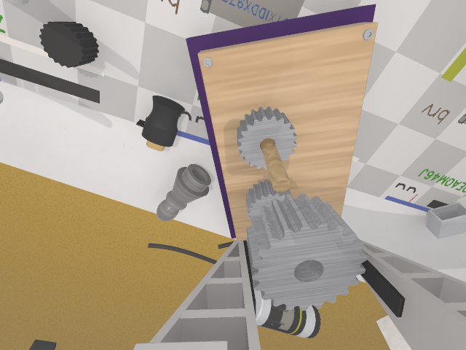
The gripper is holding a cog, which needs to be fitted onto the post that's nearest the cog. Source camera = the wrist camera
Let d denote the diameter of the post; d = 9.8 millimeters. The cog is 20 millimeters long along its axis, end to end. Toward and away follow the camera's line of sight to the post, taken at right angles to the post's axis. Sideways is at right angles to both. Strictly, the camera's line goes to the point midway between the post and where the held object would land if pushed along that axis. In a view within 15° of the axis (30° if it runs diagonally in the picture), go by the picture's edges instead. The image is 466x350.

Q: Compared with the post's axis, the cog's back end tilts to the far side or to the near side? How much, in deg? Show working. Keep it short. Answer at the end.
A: If it were straight, the cog would be seen about 52° from end-on
It's seen about 42° from end-on
Its back end leans 52 - 42 = 10° to the near side, so its leading end points to the far side
So: 10 deg to the near side
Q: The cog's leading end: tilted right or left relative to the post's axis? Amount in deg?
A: 5 deg left
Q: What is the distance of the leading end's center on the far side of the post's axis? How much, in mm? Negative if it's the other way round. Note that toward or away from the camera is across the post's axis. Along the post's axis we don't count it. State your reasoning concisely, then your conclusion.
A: Leading end at (292, 234), post at (282, 186)
Gap along the axis ≈ 24.6 mm
Pushed straight on, it lands at (280, 198)
Its miss has a component of 10.7 px to the far side
Scale that way ≈ 1.43 px/mm
Offset = 10.7 / 1.43 = 7.5 mm
So: 7.5
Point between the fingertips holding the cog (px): (294, 245)
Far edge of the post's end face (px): (283, 191)
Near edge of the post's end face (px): (280, 180)
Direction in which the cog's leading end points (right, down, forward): [-0.03, -0.38, 0.92]
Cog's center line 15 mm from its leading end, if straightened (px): (302, 265)
